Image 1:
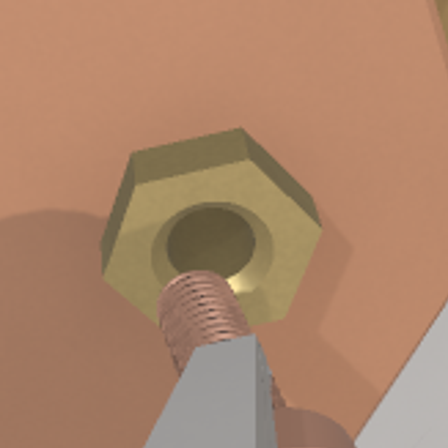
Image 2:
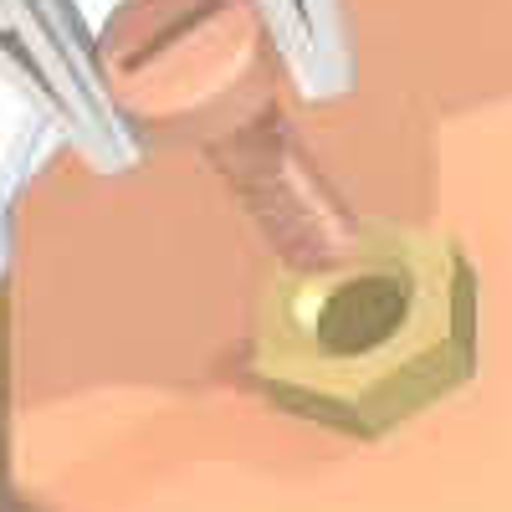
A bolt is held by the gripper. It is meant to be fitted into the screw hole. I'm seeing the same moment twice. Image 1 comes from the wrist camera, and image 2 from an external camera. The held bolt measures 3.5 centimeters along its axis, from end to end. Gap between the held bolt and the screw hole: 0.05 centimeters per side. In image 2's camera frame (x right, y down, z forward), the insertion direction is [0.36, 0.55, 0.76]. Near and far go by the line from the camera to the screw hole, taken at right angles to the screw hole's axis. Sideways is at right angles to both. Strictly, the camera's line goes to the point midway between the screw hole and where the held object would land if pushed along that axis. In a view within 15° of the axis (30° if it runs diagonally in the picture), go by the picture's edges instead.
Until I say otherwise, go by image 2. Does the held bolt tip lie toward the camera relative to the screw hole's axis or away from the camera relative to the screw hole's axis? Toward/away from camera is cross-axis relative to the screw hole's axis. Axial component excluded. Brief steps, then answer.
Image 2: tip at [322, 239], screw hole at [353, 304]
Image 1: tip at [194, 303], screw hole at [212, 254]
Let g be the gap along the axis, d the offset away from image 2's camera, and s the offset to the right in image 2
s ≈ 0.7 mm
In image 2 it looks 6.6 mm out along the axis: 0.69 g + 0.73 d = 6.6
In image 1 it looks -2.6 mm across the axis (right is positive): -0.87 d - 0.5 s = -2.6
Solving: g = 6.8 mm, d = 2.6 mm
Answer: away
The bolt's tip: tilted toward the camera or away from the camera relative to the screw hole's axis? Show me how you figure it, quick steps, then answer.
If it were straight, the bolt would be seen about 45° from end-on
It's seen about 38° from end-on
Its rear end leans 45 - 38 = 7° toward the camera, so its tip points away from the camera
Answer: away
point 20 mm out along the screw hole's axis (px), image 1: [235, 374]
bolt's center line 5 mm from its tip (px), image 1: [205, 330]
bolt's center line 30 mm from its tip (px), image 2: [195, 63]
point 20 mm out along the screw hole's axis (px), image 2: [271, 174]
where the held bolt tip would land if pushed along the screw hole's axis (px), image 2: [349, 283]
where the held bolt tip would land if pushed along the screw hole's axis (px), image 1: [188, 264]
